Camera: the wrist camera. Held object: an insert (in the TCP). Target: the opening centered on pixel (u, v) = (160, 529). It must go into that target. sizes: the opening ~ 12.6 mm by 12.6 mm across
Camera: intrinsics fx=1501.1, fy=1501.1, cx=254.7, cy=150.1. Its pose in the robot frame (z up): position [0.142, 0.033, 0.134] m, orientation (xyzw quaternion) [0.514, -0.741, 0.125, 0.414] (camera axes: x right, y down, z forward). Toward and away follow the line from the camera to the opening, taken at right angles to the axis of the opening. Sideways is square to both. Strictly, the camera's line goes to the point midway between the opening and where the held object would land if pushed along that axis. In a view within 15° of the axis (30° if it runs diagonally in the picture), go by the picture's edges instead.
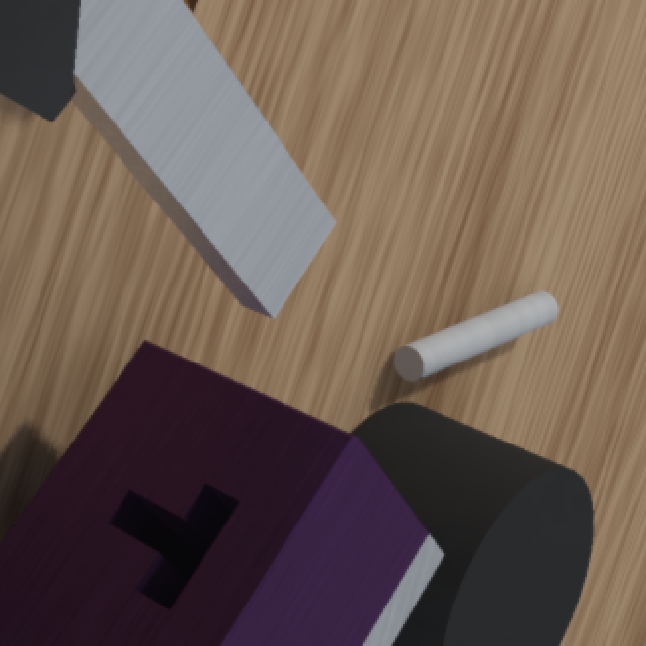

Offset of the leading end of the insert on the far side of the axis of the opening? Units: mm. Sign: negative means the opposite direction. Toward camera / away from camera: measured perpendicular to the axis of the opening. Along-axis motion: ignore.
8.9

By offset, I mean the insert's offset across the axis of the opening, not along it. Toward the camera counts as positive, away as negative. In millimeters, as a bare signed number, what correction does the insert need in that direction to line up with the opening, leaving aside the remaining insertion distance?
8.9

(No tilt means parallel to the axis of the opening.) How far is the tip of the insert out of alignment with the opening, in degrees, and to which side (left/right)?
2 degrees, right

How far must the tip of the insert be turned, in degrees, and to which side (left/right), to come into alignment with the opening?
2 degrees, left

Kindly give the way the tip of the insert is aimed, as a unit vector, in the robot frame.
[-0.90, -0.45, 0.01]

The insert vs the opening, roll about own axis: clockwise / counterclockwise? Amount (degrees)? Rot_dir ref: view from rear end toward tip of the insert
0°

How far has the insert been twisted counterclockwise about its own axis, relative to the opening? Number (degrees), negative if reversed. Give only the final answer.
0

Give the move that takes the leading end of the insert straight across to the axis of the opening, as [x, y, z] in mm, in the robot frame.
[-11.4, 24.7, -0.2]

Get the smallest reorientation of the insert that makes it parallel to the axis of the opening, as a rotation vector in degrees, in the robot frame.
[0, -1, -2]
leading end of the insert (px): (261, 253)
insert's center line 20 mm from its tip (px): (172, 139)
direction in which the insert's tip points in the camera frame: [0.42, 0.58, 0.70]
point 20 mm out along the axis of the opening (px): (66, 437)
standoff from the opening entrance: 12.1 mm
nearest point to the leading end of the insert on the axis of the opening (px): (106, 476)
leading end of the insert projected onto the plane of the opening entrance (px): (304, 315)
